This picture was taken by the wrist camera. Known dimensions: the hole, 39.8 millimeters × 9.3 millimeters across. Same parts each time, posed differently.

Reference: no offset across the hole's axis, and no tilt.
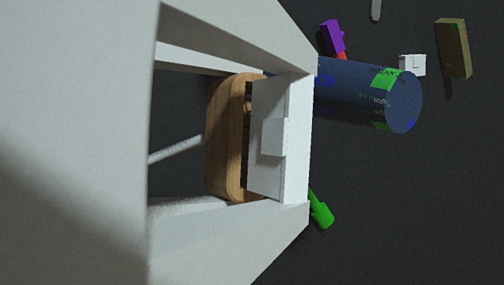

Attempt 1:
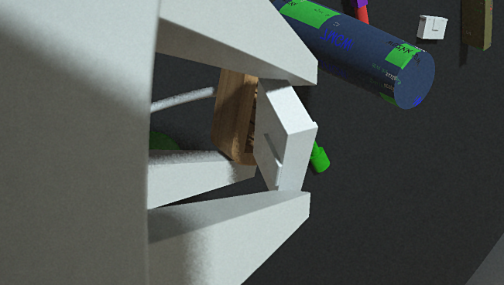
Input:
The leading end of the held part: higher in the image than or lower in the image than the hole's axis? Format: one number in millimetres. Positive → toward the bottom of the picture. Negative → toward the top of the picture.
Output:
4.0

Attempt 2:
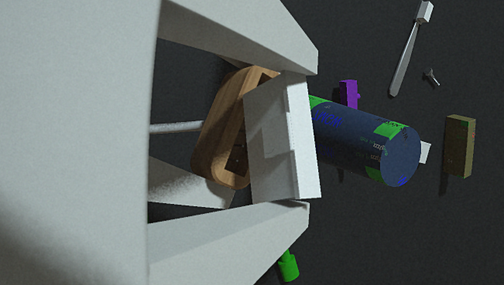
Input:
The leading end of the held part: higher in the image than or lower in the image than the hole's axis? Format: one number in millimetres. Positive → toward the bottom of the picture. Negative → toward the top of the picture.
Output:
8.8

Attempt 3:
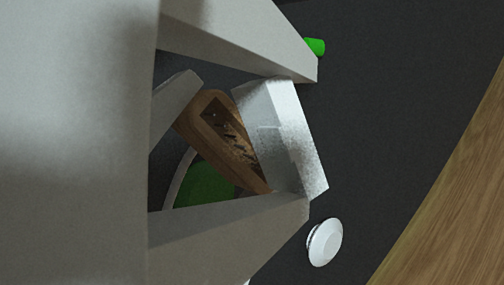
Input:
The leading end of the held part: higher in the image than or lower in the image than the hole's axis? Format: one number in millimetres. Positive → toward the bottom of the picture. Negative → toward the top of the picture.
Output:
-3.5
